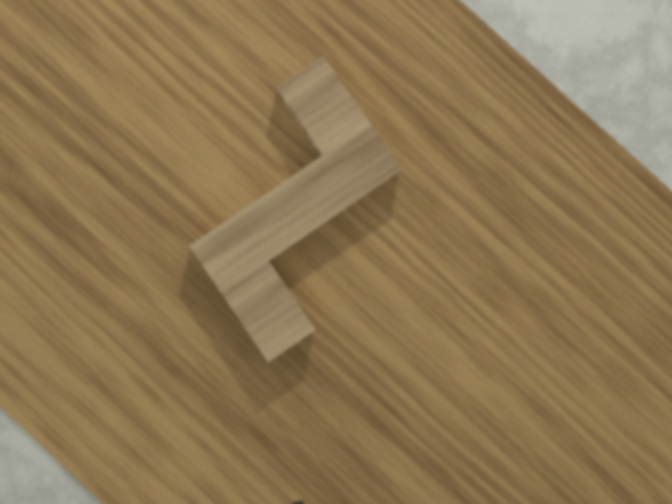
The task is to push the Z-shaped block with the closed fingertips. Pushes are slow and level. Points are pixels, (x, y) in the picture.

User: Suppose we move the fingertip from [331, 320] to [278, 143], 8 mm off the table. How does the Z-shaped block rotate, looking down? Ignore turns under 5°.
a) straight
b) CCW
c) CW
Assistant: a
